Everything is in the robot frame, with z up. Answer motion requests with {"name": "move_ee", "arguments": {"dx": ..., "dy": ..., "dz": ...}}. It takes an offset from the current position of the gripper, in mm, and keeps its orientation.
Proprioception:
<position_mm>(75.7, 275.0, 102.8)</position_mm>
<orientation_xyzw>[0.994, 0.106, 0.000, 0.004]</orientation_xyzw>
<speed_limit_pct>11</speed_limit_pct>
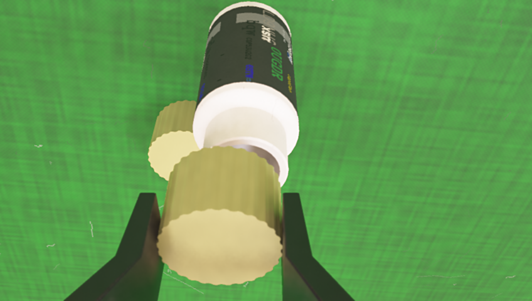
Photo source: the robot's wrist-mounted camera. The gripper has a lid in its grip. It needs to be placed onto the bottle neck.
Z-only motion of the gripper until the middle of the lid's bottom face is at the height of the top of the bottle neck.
{"name": "move_ee", "arguments": {"dx": 0.0, "dy": 0.0, "dz": -6.7}}
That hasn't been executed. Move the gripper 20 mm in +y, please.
{"name": "move_ee", "arguments": {"dx": 0.0, "dy": 20.0, "dz": 0.0}}
